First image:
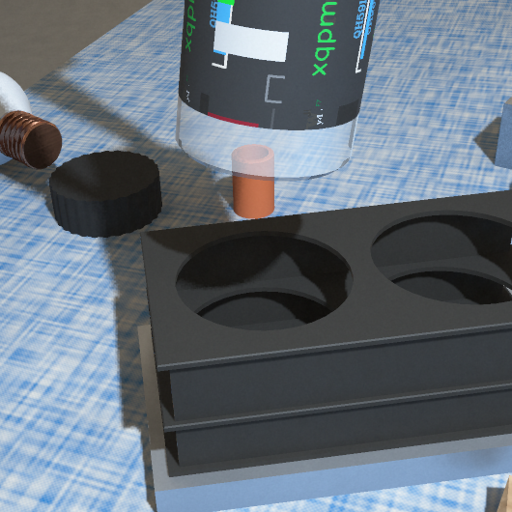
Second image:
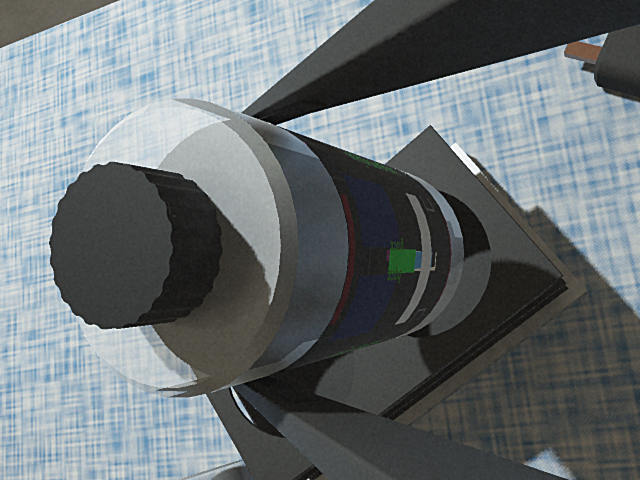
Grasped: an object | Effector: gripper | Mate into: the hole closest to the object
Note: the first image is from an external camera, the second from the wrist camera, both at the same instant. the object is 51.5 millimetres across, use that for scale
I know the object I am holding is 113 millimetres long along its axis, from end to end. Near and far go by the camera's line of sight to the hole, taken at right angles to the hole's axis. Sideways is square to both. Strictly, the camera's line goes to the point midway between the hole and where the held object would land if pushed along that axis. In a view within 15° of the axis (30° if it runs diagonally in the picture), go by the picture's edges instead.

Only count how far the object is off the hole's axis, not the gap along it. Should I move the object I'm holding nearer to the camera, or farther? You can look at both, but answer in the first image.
I should move it nearer.
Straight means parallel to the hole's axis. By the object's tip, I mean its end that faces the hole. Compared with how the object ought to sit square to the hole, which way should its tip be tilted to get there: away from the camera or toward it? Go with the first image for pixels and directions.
Away from the camera
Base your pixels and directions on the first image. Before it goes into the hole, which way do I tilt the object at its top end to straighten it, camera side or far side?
Camera side
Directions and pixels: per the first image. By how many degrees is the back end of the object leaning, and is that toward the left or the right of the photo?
8°, toward the right.
